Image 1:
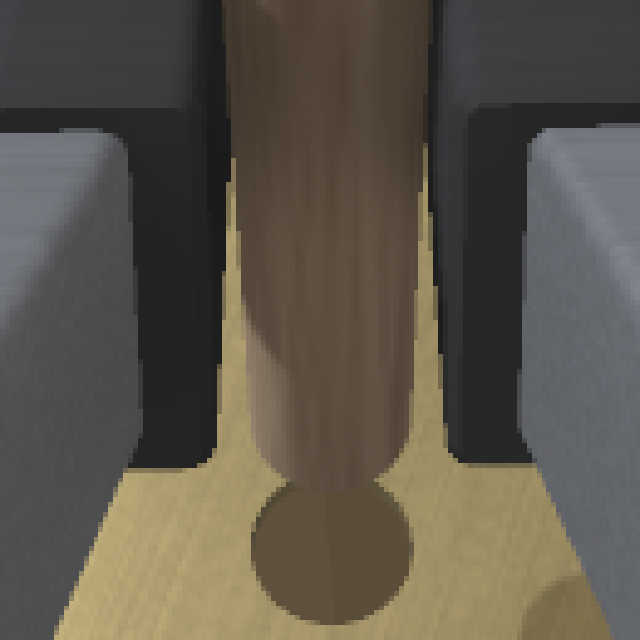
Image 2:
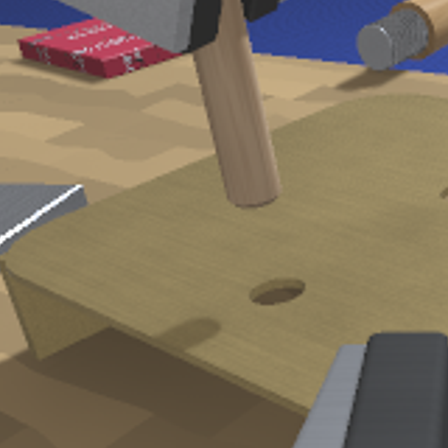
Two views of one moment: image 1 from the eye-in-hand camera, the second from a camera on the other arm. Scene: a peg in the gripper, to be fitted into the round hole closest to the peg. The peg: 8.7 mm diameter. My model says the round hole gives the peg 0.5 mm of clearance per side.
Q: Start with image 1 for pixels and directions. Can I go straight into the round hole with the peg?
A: Yes. It's lined up and straight, so slide it straight in.
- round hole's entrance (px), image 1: (331, 545)
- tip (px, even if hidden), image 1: (330, 425)
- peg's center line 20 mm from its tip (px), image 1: (329, 243)
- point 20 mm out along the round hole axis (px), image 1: (330, 396)
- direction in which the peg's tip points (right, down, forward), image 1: [0.00, 0.61, 0.79]
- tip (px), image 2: (256, 200)
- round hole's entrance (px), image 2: (277, 291)
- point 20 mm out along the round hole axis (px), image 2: (251, 179)
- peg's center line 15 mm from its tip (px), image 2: (235, 109)
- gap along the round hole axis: 16.4 mm
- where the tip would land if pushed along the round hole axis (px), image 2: (277, 291)
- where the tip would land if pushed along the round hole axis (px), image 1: (331, 545)
